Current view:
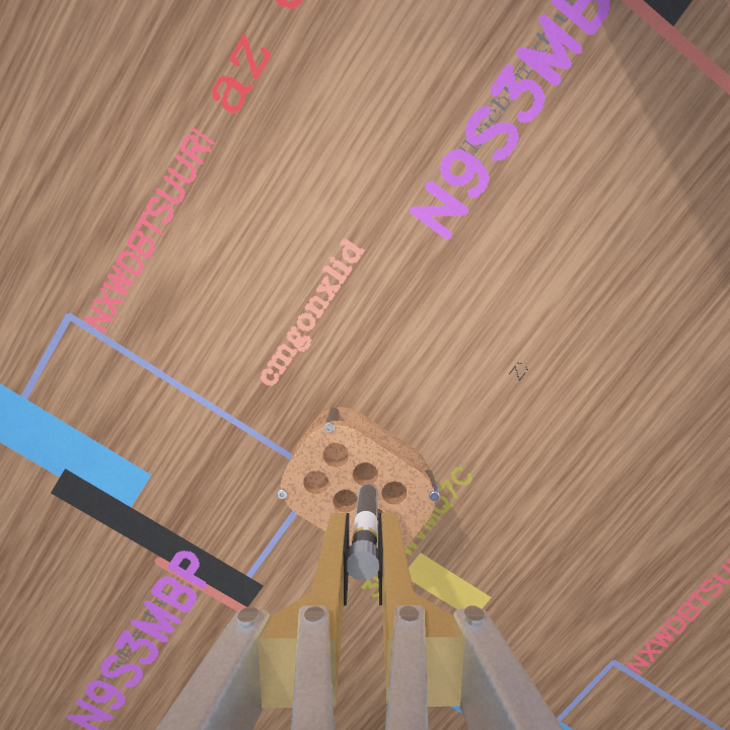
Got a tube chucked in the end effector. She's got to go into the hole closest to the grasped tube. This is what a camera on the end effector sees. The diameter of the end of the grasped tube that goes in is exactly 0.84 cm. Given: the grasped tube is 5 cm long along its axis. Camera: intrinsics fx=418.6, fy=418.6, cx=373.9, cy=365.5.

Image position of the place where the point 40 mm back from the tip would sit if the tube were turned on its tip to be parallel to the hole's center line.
[366, 548]
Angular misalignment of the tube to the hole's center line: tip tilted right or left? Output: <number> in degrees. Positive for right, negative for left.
1
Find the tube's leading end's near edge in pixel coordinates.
[368, 482]
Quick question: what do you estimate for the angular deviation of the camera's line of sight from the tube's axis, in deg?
27°
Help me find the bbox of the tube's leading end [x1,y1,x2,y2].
[359, 482, 377, 498]
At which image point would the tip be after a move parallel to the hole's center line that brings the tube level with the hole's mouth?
[368, 475]
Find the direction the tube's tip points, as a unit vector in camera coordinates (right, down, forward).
[0.02, -0.18, 0.98]
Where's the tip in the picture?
[368, 490]
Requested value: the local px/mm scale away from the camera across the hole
2.0
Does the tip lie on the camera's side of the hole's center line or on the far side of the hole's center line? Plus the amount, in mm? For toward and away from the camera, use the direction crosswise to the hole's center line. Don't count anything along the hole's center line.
0.0 mm
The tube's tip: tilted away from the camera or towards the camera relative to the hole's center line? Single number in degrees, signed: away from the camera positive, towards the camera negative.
1
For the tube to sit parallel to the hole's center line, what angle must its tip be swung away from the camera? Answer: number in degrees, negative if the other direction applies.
-1
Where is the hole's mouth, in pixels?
[365, 474]
